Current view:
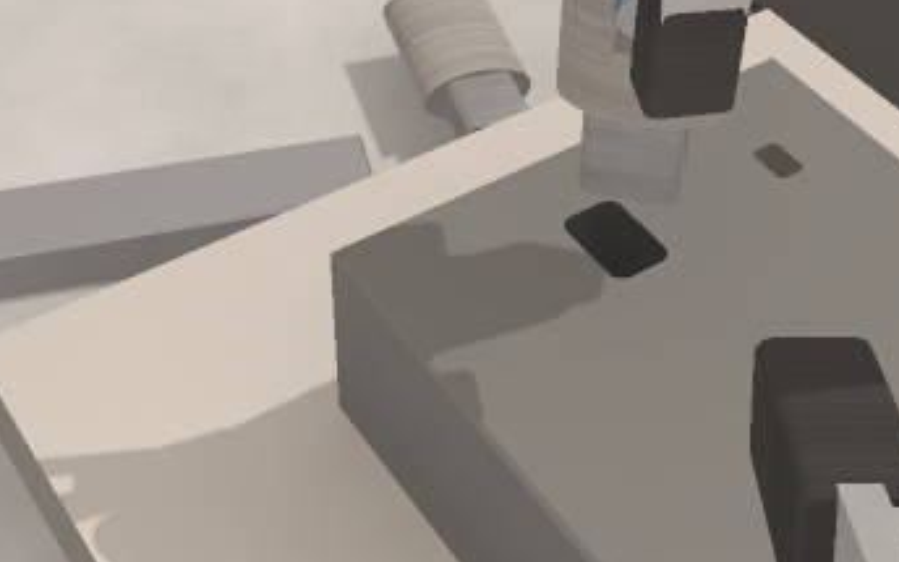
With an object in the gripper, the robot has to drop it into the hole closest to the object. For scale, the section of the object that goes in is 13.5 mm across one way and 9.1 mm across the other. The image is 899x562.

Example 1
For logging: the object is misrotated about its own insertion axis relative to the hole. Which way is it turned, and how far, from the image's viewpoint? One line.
counterclockwise 43 degrees
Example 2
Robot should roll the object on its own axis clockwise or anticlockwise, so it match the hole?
clockwise
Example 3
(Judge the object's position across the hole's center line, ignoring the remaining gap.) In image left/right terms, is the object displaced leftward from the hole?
No
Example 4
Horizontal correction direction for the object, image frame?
left
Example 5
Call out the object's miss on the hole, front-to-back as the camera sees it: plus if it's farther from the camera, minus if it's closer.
-2.3 mm
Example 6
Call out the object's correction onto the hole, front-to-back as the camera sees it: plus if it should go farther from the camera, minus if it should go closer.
+2.3 mm
